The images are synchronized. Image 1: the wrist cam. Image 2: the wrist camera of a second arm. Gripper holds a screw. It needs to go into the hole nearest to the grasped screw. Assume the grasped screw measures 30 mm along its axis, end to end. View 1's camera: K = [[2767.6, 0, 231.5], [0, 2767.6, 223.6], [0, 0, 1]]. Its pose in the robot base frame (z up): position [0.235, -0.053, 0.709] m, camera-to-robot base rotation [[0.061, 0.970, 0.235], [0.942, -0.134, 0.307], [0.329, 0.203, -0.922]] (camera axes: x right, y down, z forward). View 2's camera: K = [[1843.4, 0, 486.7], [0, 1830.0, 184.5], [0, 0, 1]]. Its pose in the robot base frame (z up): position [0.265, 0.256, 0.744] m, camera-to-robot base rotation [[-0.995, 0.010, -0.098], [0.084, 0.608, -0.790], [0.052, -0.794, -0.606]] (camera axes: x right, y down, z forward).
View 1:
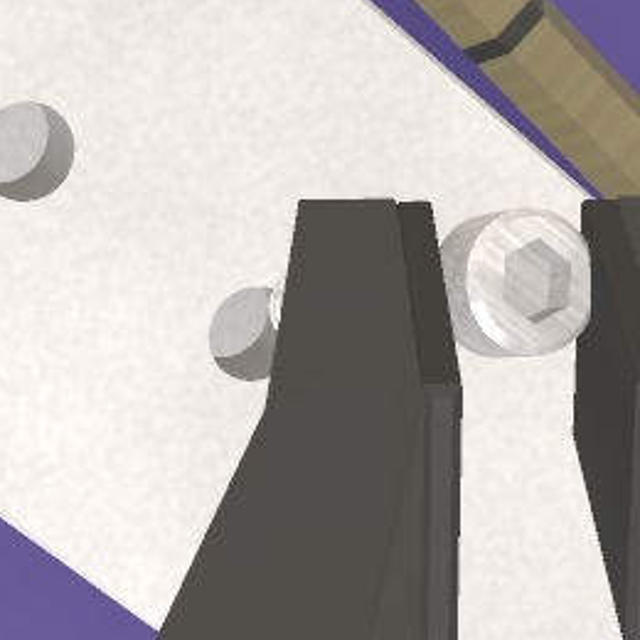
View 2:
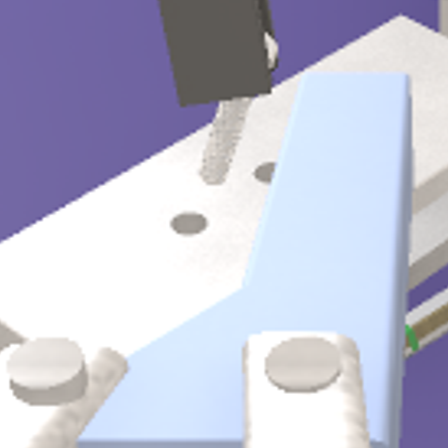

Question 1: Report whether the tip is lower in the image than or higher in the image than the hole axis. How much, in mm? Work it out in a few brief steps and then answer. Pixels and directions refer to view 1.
Tip at x=303, y=307, hole at x=254, y=333
Gap along the axis ≈ 10.2 mm
Pushed straight in, it lands at x=248, y=271
Its miss has a component of 62.9 px up in the image
Scale that way ≈ 14.83 px/mm
Offset = 62.9 / 14.83 = 4.2 mm
=> Higher, 4.2 mm

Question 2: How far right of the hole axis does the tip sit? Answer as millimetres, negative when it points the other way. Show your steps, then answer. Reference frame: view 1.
Tip at x=303, y=307, hole at x=254, y=333
Gap along the axis ≈ 10.2 mm
Pushed straight in, it lands at x=248, y=271
Its miss has a component of 6.3 px left
Scale that way ≈ 14.45 px/mm
Offset = 6.3 / 14.45 = 0.4 mm
=> -0.4

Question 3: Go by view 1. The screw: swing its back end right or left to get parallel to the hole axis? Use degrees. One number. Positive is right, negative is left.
-4

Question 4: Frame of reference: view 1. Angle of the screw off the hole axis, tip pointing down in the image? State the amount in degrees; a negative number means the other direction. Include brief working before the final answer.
Tip at x=303, y=307
30 mm back along its center line: x=535, y=281
If it were straight, that would be at x=508, y=440
The difference has a component of 150.9 px up in the image
At about 18.64 px/mm, that's 150.9 / 18.64 = 8.1 mm
Its back end leans asin(8.1 / 30) = 16° that way, so its tip points down in the image
=> 16
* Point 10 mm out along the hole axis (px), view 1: x=308, y=372
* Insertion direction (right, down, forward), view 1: [-0.33, -0.20, 0.92]
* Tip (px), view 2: x=211, y=176
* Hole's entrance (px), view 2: x=189, y=223
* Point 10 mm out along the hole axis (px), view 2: x=186, y=178
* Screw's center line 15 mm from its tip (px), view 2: x=232, y=111
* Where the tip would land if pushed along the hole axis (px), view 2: x=214, y=222

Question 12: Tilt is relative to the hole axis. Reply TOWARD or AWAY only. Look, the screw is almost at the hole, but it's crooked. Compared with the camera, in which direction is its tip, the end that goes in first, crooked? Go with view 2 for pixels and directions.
AWAY
